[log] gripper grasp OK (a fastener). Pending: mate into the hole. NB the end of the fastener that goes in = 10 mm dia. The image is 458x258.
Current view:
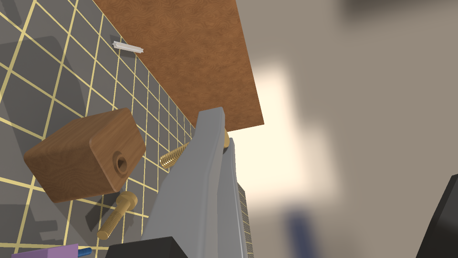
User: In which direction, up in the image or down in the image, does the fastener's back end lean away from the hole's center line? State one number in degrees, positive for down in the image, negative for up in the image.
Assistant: -14
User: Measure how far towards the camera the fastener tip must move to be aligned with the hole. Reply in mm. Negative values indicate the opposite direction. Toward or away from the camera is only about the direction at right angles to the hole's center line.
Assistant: +2.2
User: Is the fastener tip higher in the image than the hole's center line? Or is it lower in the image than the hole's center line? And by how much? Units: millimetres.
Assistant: Lower, 4.5 mm
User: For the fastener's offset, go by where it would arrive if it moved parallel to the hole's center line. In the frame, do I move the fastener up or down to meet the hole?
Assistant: up
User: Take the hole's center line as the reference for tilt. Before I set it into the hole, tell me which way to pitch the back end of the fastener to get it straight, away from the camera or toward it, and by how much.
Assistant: Away from the camera by 12°
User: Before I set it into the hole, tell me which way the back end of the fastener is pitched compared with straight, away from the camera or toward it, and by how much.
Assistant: Toward the camera by 12°
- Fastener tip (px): (164, 162)
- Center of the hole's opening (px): (122, 164)
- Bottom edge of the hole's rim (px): (123, 171)
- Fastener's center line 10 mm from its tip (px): (175, 157)
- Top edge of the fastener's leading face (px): (161, 156)
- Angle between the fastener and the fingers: 90 degrees
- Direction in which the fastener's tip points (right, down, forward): [-0.84, 0.43, 0.32]
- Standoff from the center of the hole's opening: 30.5 mm
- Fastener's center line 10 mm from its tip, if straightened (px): (177, 160)
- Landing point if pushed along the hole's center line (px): (125, 170)
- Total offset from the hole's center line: 5.0 mm
